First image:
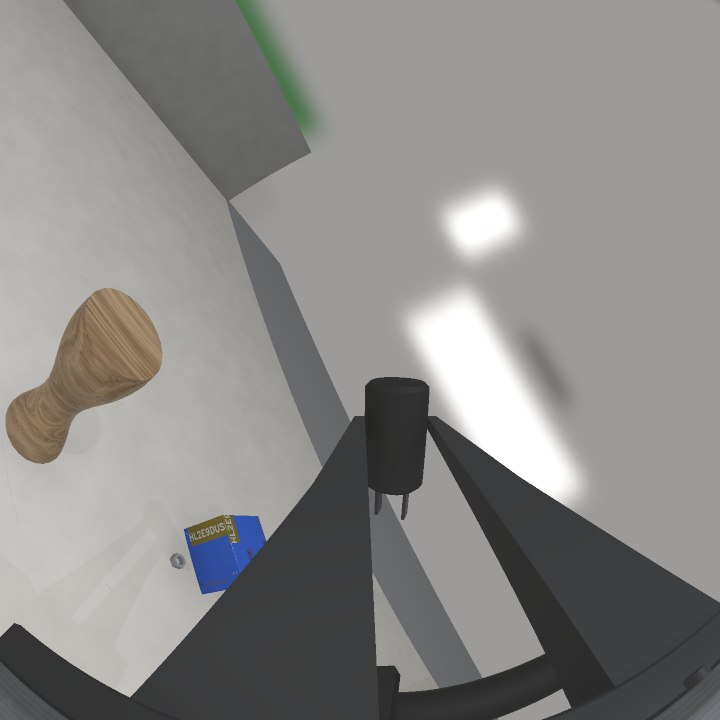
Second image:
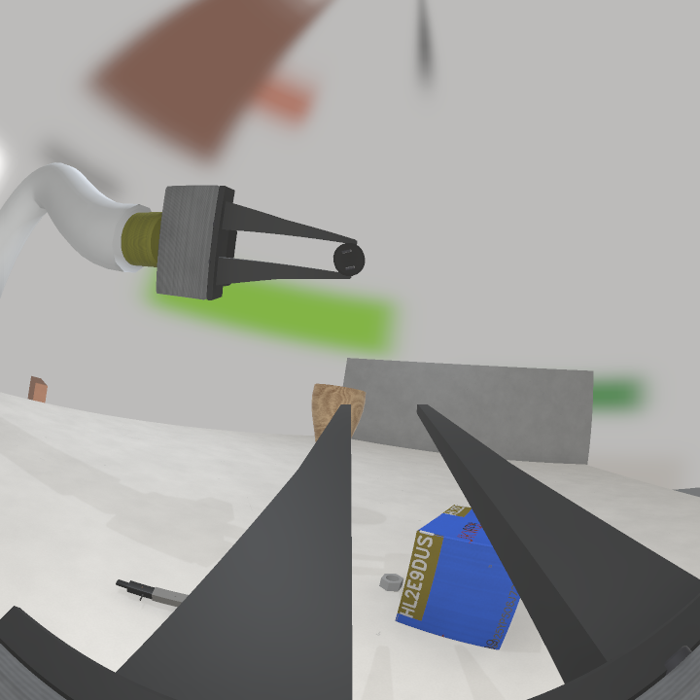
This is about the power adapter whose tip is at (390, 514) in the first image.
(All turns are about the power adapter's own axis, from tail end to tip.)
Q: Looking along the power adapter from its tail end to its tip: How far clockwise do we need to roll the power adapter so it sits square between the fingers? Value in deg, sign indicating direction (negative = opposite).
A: -21
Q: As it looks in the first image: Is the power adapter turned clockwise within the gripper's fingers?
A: Yes
